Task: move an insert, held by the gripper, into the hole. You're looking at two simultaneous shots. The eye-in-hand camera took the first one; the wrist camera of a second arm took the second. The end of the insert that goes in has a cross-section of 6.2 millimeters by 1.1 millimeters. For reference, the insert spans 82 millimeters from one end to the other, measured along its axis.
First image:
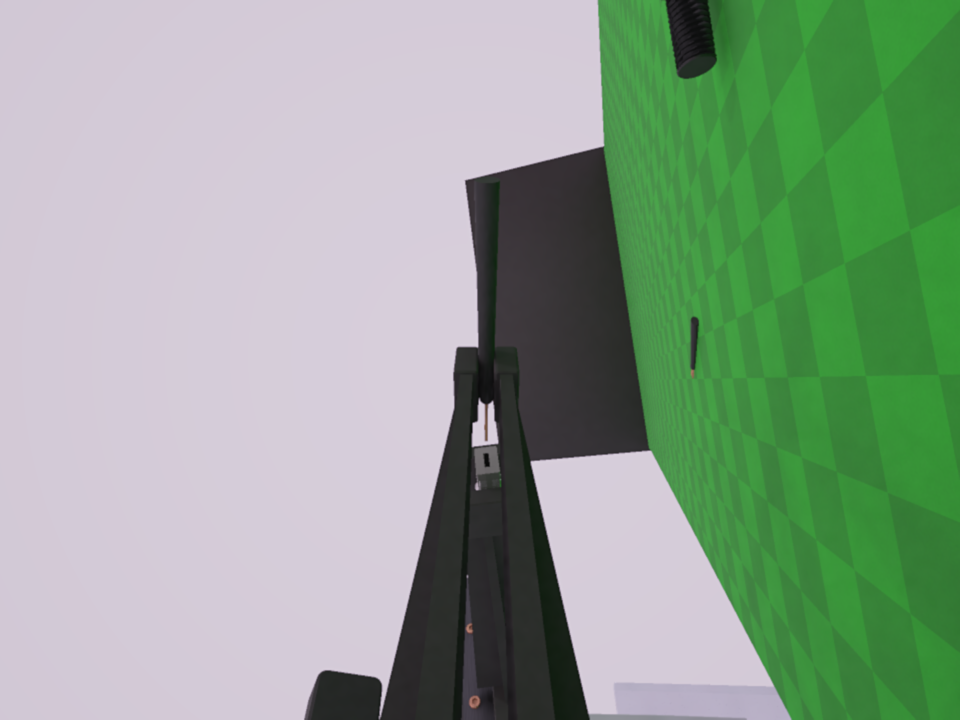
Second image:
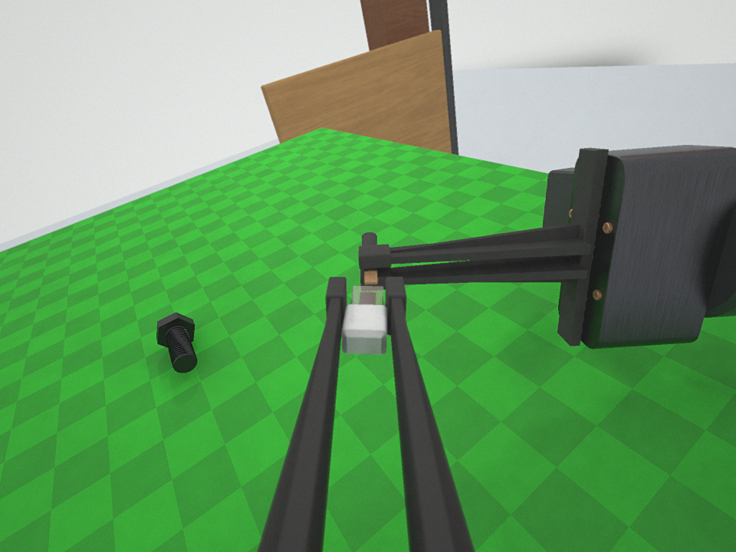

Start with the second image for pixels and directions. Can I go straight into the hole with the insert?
No. Swing the insert's back end 2 degrees right and 6 degrees closer to the camera, pivoting on its leading end. Turn it 3 degrees counterclockwise, as seen from its back end. Shift the insert 1.0 mm left and 0.8 mm closer to the camera. Then guide it straight in.
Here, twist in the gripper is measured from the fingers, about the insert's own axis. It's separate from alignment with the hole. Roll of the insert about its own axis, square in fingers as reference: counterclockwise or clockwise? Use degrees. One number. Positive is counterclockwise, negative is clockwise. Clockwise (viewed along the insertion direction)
2
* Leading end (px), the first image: (486, 436)
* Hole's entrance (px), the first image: (486, 459)
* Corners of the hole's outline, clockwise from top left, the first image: (483, 453), (488, 452), (490, 466), (484, 467)
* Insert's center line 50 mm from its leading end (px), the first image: (486, 297)
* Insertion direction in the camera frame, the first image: [0.11, 0.85, 0.52]
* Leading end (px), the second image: (371, 283)
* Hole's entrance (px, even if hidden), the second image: (368, 294)
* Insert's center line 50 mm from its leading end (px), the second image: (369, 251)
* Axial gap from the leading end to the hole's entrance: 11.7 mm
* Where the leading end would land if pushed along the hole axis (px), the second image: (370, 295)
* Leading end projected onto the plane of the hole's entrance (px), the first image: (489, 461)
